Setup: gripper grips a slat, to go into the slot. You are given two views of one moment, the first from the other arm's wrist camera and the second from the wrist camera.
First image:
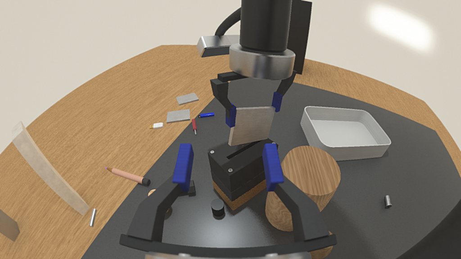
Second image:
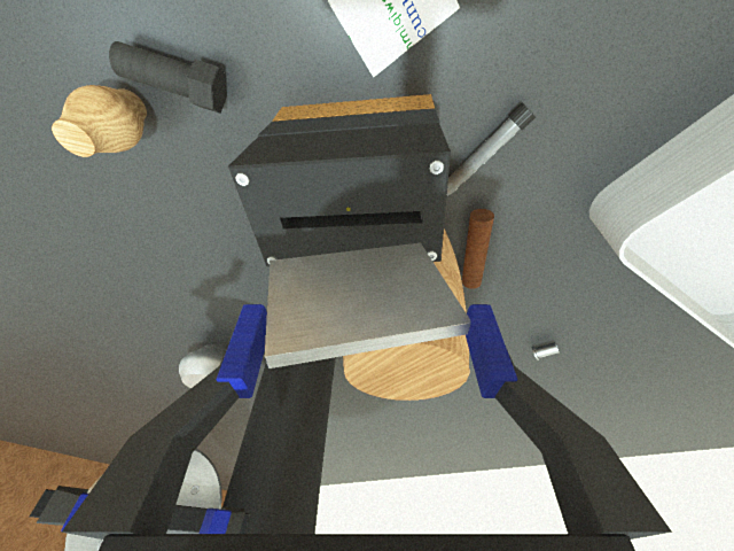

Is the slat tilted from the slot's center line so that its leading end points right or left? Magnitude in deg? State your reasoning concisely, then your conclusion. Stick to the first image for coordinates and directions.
Leading end at (249, 141)
50 mm back along its center line: (256, 108)
If it were straight, that would be at (249, 110)
The difference has a component of 7.3 px right
At about 0.78 px/mm, that's 7.3 / 0.78 = 9.4 mm
Its back end leans asin(9.4 / 50) = 11° that way, so its leading end points left
Answer: 11° left
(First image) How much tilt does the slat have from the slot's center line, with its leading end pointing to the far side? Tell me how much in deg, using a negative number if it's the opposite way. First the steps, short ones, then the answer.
If it were straight, the slat would be seen about 50° from end-on
It's seen about 62° from end-on
Its back end leans 62 - 50 = 12° to the far side, so its leading end points to the near side
Answer: -12
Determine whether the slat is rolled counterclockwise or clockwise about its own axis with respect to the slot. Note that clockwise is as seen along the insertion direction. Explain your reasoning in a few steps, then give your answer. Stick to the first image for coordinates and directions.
Across its leading end, its midline runs from (229, 145) to (266, 138)
Matched to the slot, that would run from (230, 146) to (264, 137)
So it's rolled about 5° clockwise
Answer: clockwise
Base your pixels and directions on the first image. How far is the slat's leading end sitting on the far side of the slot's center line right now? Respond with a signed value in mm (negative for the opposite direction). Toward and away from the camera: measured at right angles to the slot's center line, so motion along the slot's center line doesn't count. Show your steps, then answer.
The first image: leading end at (249, 141), slot at (245, 148)
The second image: leading end at (348, 256), slot at (350, 220)
Let g be the gap along the axis, d the offset away from the first image's camera, and s the offset to the right in the first image
s ≈ 5.3 mm
In the first image it looks 9.4 mm out along the axis: 0.74 g + 0.67 d - 0.01 s = 9.4
In the second image it looks 15.7 mm out along the axis: 0.52 g - 0.77 d + 0.35 s = 15.7
Solving: g = 18.0 mm, d = -5.8 mm
Answer: -5.8
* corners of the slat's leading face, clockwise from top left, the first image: (228, 144), (264, 137), (267, 138), (230, 146)
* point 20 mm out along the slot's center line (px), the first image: (245, 137)
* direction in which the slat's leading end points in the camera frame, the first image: [-0.15, 0.90, 0.42]
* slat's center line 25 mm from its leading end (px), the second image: (358, 292)
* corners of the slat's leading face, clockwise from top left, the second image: (270, 260), (420, 242), (419, 253), (272, 271)
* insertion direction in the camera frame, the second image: [0.06, -0.65, 0.75]
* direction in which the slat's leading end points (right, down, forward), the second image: [-0.21, -0.61, 0.77]
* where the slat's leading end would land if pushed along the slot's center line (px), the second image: (352, 234)
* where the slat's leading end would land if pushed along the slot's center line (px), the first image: (249, 150)
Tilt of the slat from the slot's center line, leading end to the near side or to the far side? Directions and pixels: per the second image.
far side
